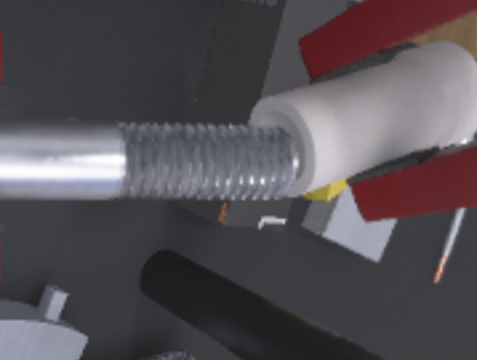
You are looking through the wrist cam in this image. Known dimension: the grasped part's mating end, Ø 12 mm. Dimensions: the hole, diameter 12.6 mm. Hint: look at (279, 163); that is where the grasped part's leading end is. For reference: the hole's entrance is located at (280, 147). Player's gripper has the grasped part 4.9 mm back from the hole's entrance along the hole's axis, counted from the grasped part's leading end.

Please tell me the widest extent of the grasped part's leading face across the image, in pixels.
71 px
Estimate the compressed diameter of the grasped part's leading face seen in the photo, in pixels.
36 px
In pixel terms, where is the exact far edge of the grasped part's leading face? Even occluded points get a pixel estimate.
(262, 169)
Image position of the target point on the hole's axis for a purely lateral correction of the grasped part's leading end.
(258, 154)
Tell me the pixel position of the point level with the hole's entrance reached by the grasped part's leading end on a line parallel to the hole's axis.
(301, 155)
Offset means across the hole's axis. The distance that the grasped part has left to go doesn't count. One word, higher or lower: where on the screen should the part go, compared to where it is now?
higher
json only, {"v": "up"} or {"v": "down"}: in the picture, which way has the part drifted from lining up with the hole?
{"v": "down"}
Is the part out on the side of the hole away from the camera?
No
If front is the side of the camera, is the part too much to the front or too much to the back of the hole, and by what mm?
Too much to the front, 4.7 mm.
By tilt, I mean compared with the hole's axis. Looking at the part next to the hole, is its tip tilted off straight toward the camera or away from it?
Its tip is tilted off toward the camera.
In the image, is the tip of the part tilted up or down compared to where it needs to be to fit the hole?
down
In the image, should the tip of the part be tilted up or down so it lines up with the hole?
up
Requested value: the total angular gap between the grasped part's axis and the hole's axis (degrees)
17 deg
